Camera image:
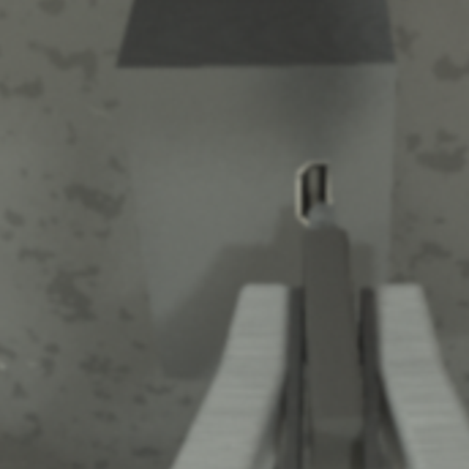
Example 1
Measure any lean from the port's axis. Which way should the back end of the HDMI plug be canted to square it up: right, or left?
It should be canted left.

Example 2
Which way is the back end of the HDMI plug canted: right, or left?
It's canted right.

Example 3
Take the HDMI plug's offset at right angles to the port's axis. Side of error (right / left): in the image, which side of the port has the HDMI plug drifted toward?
Right

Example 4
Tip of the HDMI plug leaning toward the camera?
Yes

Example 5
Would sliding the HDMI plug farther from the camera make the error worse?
No

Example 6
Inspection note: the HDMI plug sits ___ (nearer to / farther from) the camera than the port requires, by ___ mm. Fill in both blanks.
Nearer to, 2 mm

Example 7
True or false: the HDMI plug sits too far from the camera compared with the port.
False
